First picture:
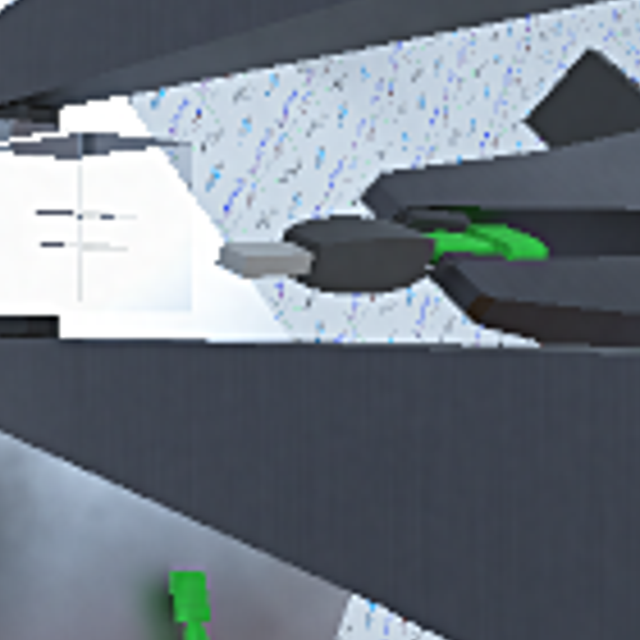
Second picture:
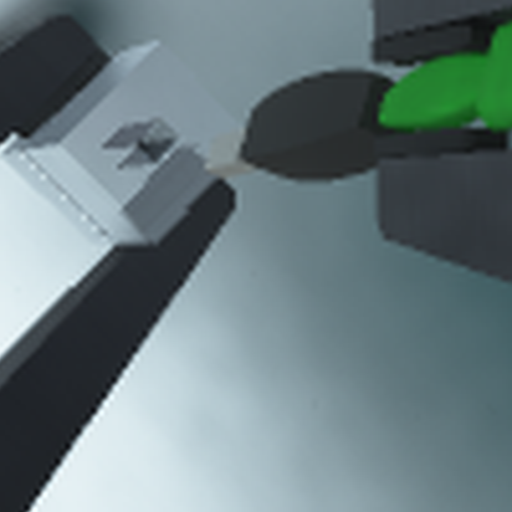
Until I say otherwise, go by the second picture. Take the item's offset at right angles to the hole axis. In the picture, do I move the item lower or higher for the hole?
Move it higher in the picture.
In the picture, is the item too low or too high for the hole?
It's too low in the picture.
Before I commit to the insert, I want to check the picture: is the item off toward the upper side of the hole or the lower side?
It's off toward the lower side in the picture.
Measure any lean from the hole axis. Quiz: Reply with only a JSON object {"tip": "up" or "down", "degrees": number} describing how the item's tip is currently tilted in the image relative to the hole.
{"tip": "down", "degrees": 4.2}
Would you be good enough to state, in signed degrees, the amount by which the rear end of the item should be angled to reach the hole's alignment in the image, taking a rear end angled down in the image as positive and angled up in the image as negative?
+4.2°
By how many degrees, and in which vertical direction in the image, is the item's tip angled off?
4.2° down
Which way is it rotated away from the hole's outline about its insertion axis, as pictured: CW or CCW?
CCW
